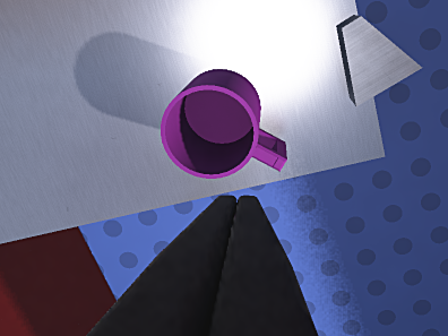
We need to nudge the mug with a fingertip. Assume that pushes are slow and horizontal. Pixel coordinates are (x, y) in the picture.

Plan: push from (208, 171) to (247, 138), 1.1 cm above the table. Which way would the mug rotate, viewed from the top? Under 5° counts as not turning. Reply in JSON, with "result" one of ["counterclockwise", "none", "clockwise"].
{"result": "counterclockwise"}
